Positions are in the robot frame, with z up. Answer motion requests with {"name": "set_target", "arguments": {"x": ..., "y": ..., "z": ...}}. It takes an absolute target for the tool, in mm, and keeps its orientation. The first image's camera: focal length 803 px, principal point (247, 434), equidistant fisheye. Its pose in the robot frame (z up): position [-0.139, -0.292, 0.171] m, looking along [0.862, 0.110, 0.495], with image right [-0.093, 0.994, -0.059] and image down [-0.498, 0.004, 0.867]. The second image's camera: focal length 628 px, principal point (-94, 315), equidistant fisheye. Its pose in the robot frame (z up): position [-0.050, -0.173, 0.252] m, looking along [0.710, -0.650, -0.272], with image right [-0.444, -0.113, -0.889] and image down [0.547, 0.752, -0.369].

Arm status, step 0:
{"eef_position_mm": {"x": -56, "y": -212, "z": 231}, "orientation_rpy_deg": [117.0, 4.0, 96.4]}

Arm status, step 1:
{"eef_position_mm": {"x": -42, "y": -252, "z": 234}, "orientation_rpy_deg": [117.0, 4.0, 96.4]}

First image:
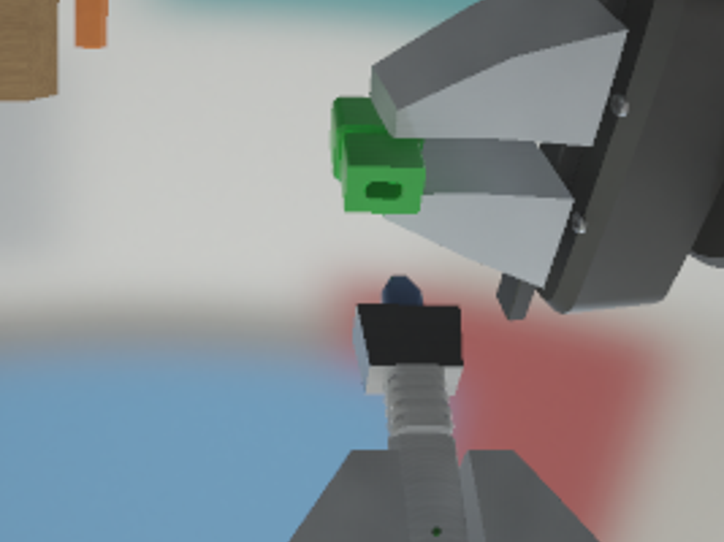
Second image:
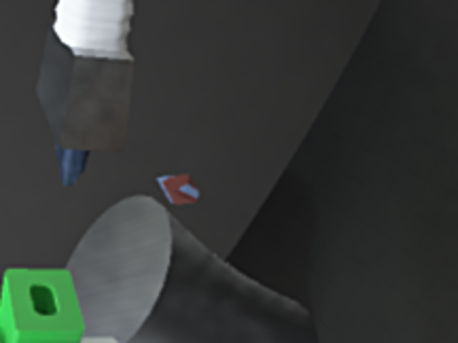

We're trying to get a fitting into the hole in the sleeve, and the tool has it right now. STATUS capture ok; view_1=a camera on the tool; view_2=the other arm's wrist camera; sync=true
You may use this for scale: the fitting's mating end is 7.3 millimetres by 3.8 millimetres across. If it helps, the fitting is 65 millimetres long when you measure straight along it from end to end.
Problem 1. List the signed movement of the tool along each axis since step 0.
{"x": 14, "y": -40, "z": 3}
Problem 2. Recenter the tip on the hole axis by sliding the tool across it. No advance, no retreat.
{"name": "set_target", "arguments": {"x": -42, "y": -252, "z": 234}}
